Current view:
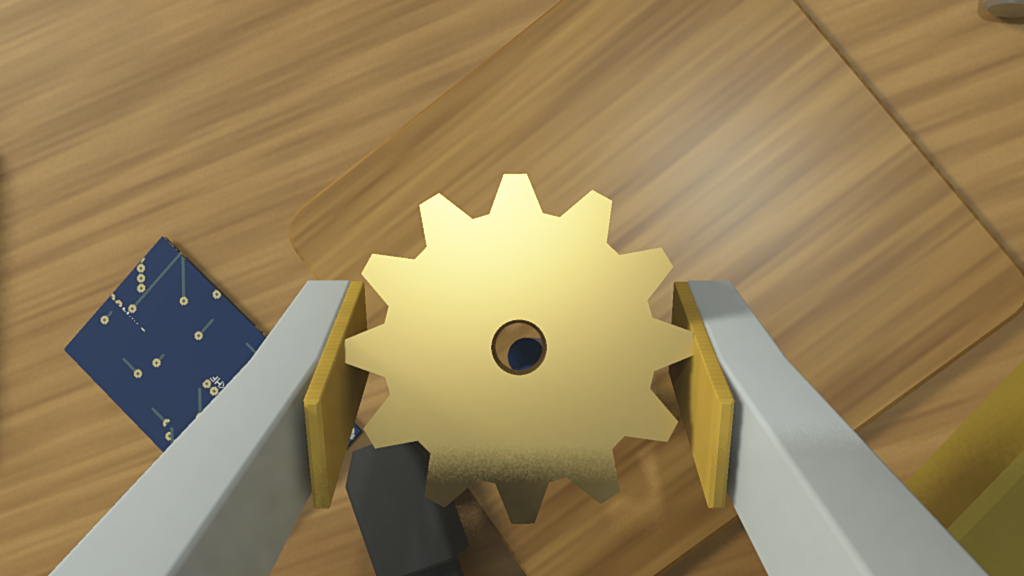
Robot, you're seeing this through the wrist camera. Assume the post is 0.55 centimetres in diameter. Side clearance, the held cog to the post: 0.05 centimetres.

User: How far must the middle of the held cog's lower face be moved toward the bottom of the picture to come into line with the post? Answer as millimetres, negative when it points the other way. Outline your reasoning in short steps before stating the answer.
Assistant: Leading end at [519, 346], post at [526, 356]
Gap along the axis ≈ 6.5 mm
Pushed straight on, it lands at [526, 346]
Its miss has a component of 10.2 px toward the top of the picture
Scale that way ≈ 6.9 px/mm
Offset = 10.2 / 6.9 = 1.5 mm
Answer: 1.5
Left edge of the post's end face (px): [507, 356]
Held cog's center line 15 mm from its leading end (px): [519, 347]
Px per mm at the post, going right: 6.8
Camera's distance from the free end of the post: 14.8 cm
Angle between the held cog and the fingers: 26 degrees
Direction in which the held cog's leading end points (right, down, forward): [0.00, 0.06, 1.00]
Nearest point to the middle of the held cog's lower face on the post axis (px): [519, 357]
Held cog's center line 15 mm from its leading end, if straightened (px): [500, 346]
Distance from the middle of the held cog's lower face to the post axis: 1.5 mm
